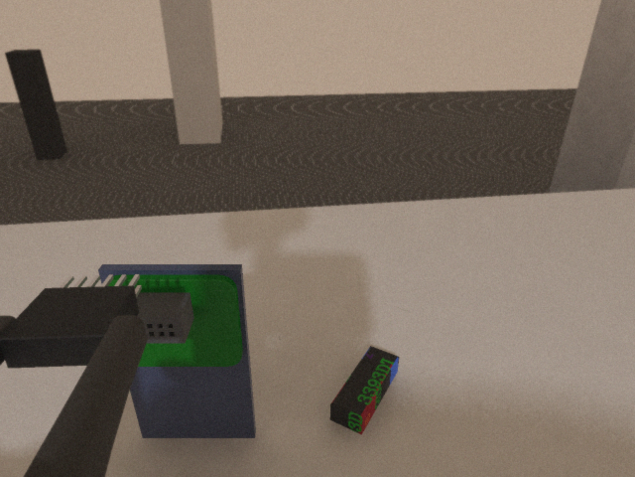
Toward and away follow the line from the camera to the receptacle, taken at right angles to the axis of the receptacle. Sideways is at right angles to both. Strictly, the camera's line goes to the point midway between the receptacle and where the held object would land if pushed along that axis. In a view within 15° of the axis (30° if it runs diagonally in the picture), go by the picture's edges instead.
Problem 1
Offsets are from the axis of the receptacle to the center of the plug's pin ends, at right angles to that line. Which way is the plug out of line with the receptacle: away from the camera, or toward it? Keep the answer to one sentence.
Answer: It is out of line toward the camera.
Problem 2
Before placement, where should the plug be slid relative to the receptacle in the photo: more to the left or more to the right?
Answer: It should be slid more to the right.
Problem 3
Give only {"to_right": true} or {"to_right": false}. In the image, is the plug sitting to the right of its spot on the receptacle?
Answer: {"to_right": false}
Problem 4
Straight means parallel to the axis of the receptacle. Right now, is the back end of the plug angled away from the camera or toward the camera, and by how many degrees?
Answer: Toward the camera, 5 degrees
